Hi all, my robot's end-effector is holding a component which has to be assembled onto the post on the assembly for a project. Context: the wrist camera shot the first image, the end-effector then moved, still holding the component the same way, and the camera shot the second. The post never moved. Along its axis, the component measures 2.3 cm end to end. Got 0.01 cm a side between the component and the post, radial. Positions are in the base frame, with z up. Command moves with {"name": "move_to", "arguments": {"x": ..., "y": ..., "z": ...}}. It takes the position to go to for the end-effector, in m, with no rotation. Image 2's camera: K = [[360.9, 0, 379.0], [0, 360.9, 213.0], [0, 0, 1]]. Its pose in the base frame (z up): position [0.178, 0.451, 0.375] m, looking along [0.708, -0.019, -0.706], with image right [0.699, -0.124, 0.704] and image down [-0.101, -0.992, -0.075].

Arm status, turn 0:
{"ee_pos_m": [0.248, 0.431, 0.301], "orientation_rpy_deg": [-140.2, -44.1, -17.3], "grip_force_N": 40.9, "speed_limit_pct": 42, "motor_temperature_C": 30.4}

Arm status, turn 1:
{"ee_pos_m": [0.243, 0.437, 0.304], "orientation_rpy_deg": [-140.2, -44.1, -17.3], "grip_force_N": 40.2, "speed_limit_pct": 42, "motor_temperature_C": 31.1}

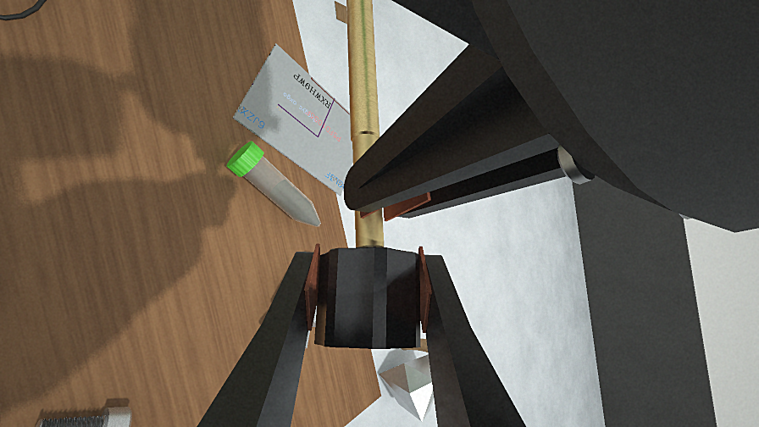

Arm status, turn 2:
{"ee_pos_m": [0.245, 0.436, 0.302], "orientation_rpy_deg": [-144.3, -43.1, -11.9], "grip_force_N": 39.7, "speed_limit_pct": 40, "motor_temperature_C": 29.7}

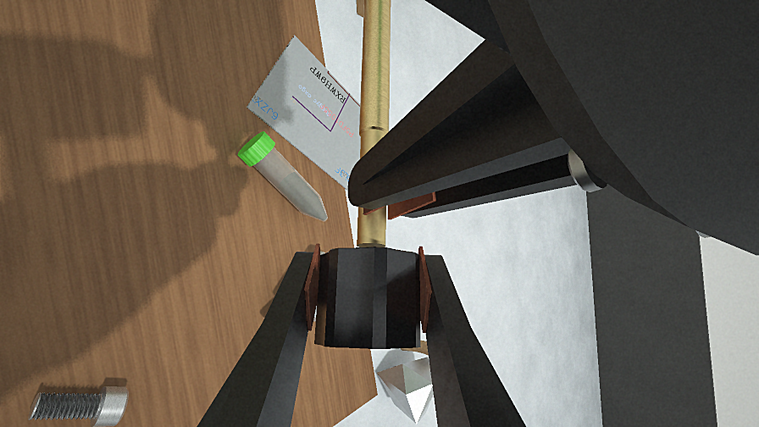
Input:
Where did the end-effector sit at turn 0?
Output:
[0.248, 0.431, 0.301]
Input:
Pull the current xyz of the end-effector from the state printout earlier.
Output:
[0.245, 0.436, 0.302]
